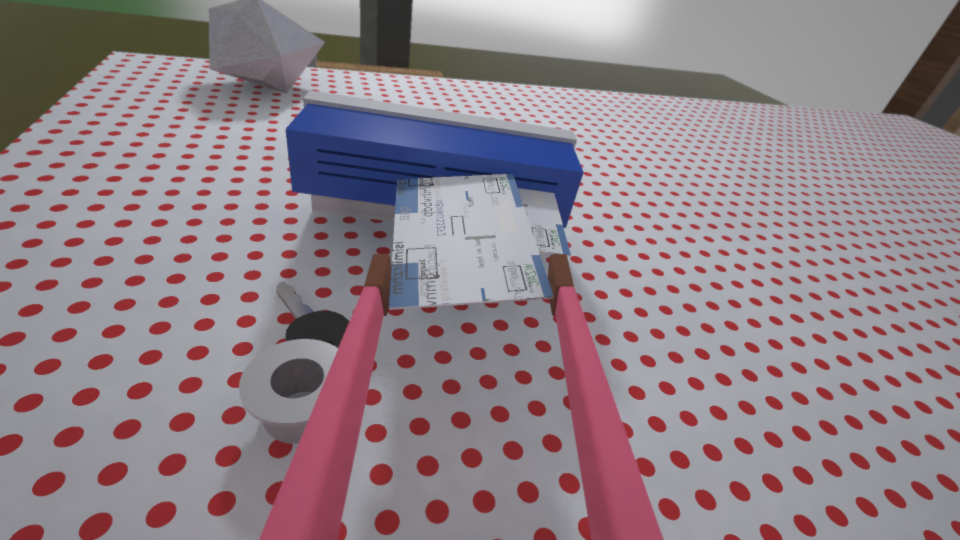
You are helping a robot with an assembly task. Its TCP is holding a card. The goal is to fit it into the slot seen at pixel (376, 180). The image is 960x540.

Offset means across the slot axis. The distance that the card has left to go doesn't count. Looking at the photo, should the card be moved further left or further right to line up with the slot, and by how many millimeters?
Further left, 35 mm
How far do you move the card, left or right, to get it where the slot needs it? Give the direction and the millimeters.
35 mm left
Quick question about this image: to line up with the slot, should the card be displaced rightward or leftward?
It should be displaced leftward.
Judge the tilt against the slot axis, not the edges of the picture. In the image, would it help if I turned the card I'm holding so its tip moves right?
Yes
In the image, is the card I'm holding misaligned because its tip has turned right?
No
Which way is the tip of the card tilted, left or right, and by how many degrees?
Left, 6 degrees
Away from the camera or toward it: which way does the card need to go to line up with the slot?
away
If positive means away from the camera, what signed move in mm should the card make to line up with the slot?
+14 mm
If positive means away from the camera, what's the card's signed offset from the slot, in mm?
-14 mm
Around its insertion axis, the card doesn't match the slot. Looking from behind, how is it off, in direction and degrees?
Counter-clockwise by 9°
